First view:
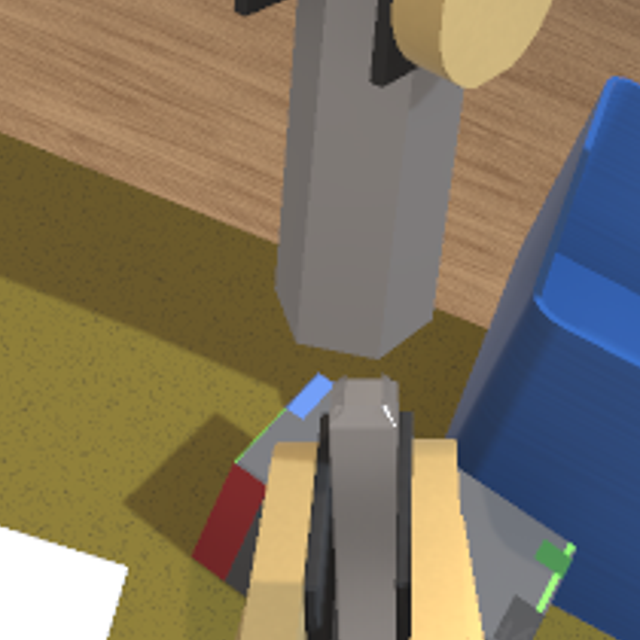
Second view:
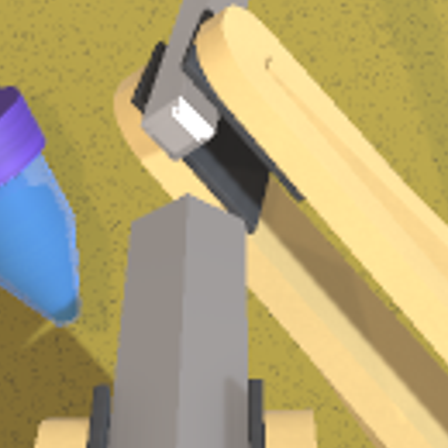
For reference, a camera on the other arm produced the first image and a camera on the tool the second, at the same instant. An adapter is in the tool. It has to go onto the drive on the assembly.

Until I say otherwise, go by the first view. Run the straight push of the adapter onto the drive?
Not yet. Tilt the adapter's rear end 6.6° left and 3.7° farther from the camera, pivoting on its leading end. Twist it 9.8° counterclockwise, as seen from its rear end. Move the adapter 0.6 mm right and 6.0 mm farther from the camera. Then push it straight on.
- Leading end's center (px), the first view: (352, 306)
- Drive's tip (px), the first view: (363, 392)
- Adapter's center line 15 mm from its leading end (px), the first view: (368, 161)
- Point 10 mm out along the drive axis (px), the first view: (360, 303)
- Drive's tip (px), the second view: (175, 136)
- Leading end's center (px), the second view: (188, 248)
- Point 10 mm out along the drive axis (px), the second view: (160, 185)
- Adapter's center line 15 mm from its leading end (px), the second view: (185, 336)
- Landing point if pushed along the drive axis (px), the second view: (207, 174)
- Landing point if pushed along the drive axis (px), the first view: (358, 437)

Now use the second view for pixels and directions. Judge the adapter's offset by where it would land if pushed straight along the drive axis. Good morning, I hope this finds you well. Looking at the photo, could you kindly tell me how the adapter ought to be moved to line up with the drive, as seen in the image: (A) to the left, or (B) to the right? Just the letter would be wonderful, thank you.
A
